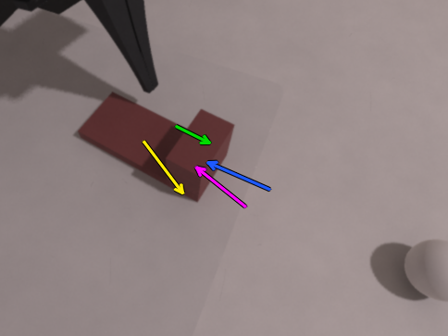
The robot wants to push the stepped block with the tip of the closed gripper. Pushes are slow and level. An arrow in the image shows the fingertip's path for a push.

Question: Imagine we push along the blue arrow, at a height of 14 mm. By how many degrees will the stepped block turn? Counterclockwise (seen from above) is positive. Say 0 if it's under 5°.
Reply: 0
